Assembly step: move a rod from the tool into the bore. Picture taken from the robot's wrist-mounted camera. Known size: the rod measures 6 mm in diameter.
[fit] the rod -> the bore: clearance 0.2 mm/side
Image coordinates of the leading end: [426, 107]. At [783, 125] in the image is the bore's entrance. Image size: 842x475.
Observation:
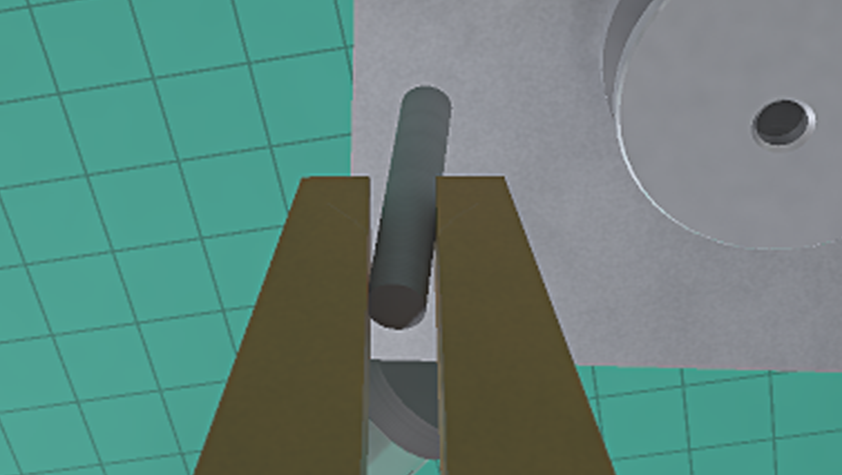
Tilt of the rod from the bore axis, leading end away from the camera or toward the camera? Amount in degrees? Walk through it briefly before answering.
Leading end at [426, 107]
30 mm back along its center line: [400, 277]
If it were straight, that would be at [432, 254]
The difference has a component of 16.2 px away from the camera
At about 8.45 px/mm, that's 16.2 / 8.45 = 1.9 mm
Its rear end leans asin(1.9 / 30) = 4° that way, so its leading end points toward the camera
Final answer: Toward, 4°
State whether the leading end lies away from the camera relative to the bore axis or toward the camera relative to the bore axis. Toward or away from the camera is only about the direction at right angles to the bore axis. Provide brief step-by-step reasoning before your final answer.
Leading end at [426, 107], bore at [783, 125]
Gap along the axis ≈ 2.8 mm
Pushed straight in, it lands at [425, 95]
Its miss has a component of 123.5 px toward the camera
Scale that way ≈ 7.19 px/mm
Offset = 123.5 / 7.19 = 17.2 mm
Final answer: Toward
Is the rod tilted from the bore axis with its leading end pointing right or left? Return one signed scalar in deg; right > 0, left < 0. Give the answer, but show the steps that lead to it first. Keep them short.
Leading end at [426, 107]
30 mm back along its center line: [400, 277]
If it were straight, that would be at [432, 254]
The difference has a component of 39.5 px left
At about 9.99 px/mm, that's 39.5 / 9.99 = 4.0 mm
Its rear end leans asin(4.0 / 30) = 8° that way, so its leading end points right
Final answer: 8
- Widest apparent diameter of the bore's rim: 54 px
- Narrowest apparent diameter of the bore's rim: 43 px
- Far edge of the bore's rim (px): [788, 147]
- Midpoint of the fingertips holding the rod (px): [403, 220]
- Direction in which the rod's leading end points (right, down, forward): [0.11, -0.56, 0.82]
